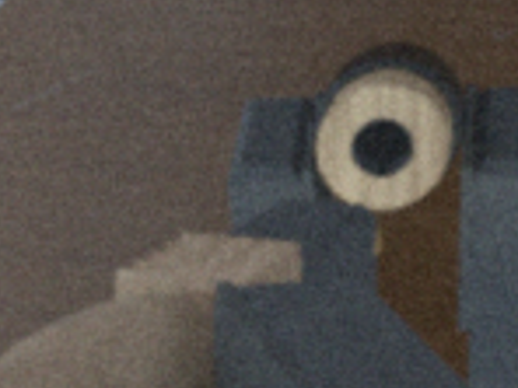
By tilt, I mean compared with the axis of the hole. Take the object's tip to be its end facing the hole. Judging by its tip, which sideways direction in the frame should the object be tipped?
Left
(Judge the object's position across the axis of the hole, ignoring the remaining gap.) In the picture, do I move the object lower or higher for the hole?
Move it higher in the picture.
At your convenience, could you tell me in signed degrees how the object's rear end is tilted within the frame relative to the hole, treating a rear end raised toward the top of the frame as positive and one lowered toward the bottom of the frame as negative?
-2°
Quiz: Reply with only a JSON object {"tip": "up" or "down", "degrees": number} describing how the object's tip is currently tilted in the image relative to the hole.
{"tip": "up", "degrees": 2}
